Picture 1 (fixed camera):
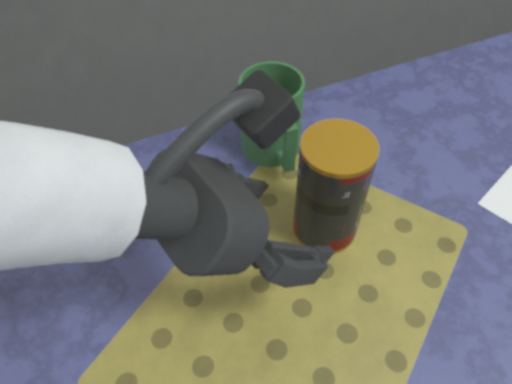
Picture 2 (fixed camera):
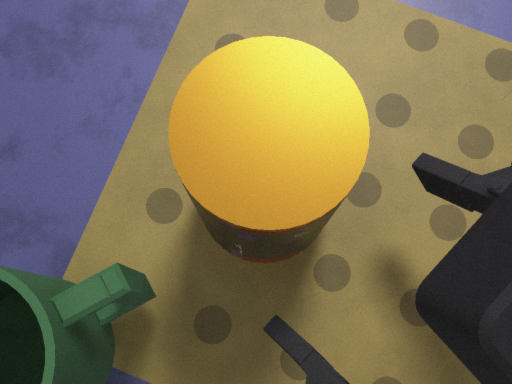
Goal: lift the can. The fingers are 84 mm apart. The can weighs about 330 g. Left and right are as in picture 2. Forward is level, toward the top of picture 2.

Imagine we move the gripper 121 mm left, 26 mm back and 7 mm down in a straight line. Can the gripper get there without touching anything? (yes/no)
no
